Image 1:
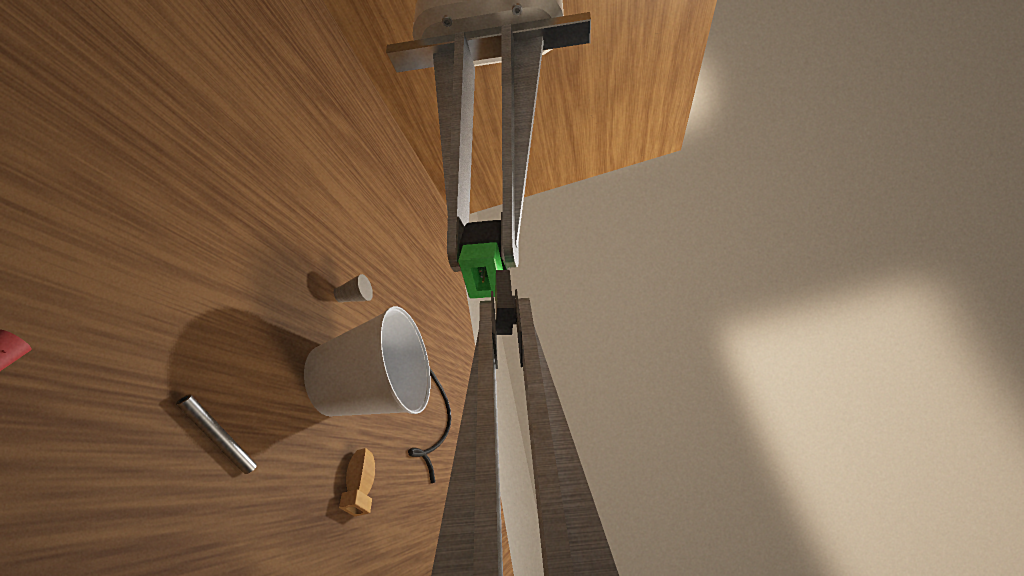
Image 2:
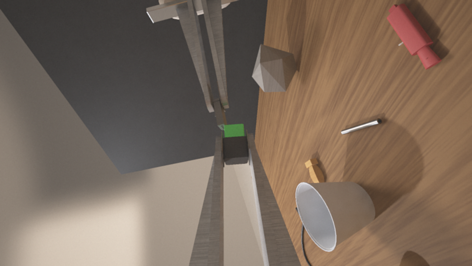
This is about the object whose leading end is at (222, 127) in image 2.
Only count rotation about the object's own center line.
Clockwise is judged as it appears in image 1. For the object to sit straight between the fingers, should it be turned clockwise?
no
